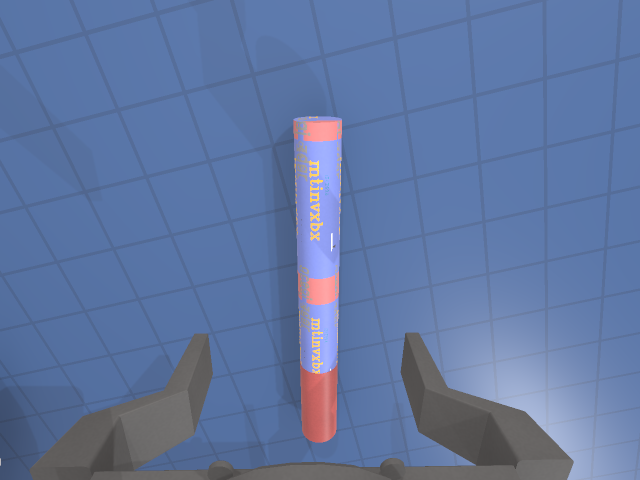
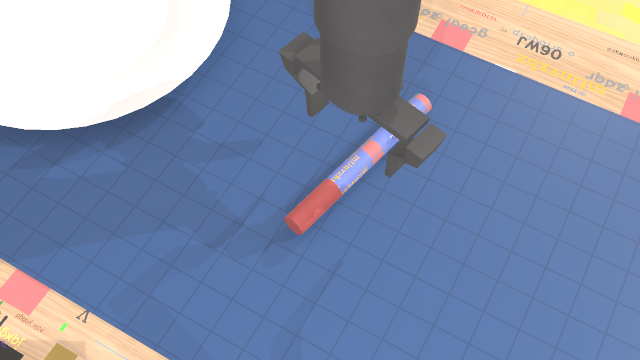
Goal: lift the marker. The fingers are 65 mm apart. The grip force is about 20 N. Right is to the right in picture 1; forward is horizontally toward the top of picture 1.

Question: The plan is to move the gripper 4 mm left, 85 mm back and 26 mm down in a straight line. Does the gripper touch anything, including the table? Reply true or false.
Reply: false
